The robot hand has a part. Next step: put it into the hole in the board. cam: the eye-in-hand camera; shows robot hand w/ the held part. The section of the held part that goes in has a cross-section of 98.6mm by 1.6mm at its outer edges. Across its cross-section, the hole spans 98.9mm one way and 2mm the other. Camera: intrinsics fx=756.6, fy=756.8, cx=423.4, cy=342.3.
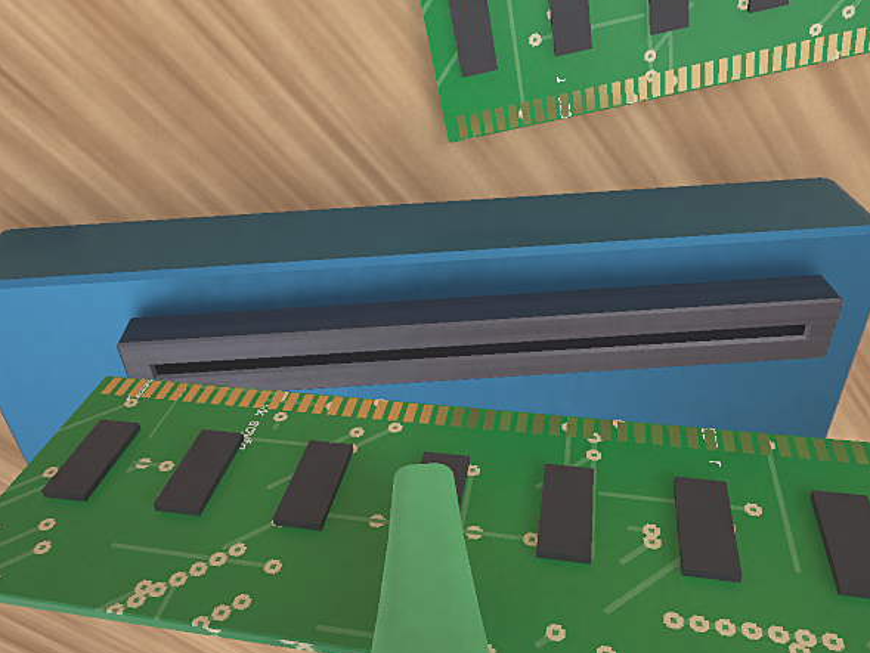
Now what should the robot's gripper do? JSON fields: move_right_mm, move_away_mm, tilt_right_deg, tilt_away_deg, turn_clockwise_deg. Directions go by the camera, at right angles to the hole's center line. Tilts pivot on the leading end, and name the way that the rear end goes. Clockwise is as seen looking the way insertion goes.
{"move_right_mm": 4.3, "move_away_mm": 5.4, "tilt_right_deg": 13, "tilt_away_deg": 3, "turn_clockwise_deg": 0}
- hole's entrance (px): (479, 352)
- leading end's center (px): (455, 409)
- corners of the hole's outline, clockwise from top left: (168, 366), (792, 327), (789, 338), (171, 376)
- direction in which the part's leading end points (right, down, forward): [0.20, -0.57, 0.80]
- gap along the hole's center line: 18.6 mm
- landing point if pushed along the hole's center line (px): (447, 326)
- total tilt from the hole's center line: 13°
